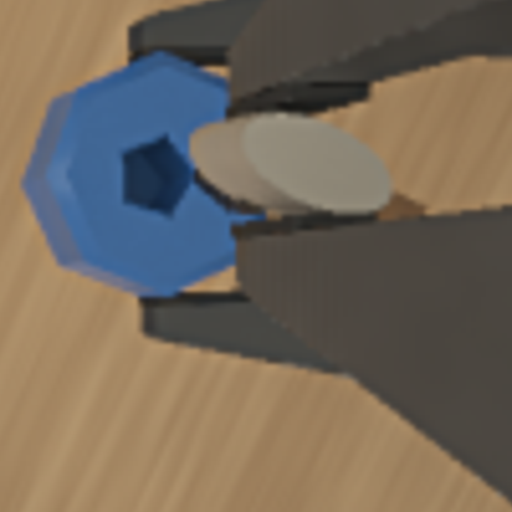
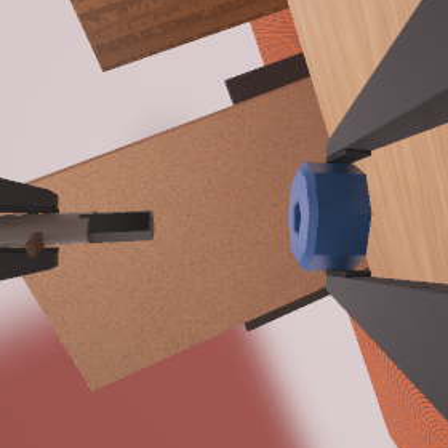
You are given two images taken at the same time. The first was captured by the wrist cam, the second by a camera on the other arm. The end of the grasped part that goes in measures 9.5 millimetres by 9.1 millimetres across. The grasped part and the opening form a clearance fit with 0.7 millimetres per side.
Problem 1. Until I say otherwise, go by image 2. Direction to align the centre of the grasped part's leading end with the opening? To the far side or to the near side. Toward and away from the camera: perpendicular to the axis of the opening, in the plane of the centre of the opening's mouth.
near side
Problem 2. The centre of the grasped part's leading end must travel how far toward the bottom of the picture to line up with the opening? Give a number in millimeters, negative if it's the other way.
-2.6
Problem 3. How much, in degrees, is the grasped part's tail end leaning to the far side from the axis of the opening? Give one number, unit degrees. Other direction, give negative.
8
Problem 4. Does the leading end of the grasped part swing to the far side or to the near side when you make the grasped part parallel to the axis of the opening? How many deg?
far side, 8°
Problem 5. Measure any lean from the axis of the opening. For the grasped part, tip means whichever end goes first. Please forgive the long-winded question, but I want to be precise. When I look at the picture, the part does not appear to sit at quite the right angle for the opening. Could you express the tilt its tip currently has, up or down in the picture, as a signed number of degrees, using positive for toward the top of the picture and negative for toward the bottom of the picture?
+3°
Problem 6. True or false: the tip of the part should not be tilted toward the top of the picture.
True
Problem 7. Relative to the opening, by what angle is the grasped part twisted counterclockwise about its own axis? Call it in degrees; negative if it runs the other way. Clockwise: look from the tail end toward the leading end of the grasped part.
-25
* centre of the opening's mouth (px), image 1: (158, 175)
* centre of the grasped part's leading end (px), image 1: (231, 170)
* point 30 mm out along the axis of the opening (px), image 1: (225, 159)
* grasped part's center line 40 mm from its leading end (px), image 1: (304, 164)
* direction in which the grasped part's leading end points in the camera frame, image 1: [-0.15, -0.02, 0.99]
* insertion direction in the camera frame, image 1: [-0.29, 0.04, 0.96]
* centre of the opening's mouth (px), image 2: (296, 218)
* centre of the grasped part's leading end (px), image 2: (151, 224)
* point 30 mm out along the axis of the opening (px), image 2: (201, 216)
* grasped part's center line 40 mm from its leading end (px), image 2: (14, 230)
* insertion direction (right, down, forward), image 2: [0.96, 0.00, 0.27]
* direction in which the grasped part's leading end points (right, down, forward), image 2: [0.99, -0.05, 0.13]
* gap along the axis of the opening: 44.7 mm
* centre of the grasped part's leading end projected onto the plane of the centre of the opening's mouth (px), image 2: (293, 225)
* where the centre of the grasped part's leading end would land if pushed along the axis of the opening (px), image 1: (130, 193)
